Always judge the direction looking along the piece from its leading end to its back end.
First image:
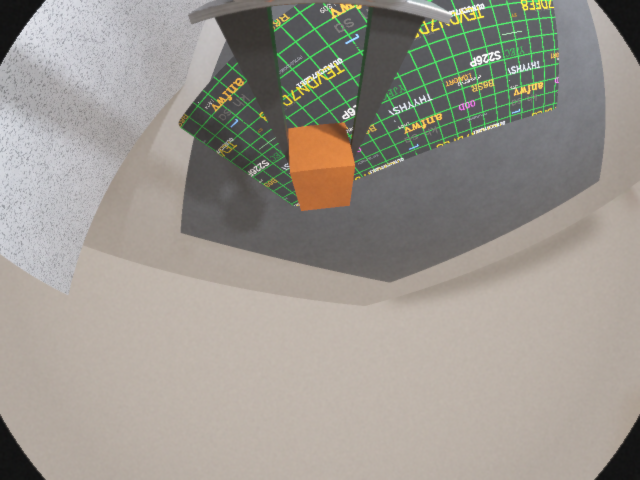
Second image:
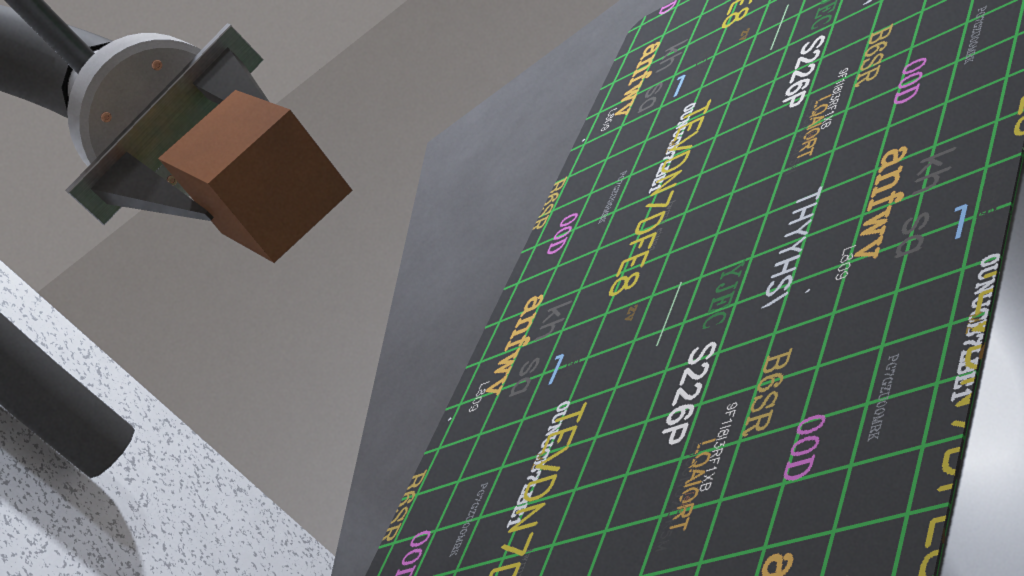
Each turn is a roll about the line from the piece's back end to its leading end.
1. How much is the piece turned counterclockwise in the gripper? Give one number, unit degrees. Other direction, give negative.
-5.7
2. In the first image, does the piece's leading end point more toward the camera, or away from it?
away
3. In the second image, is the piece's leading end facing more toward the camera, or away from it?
toward
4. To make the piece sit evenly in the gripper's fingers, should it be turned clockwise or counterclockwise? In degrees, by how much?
5.7° counterclockwise
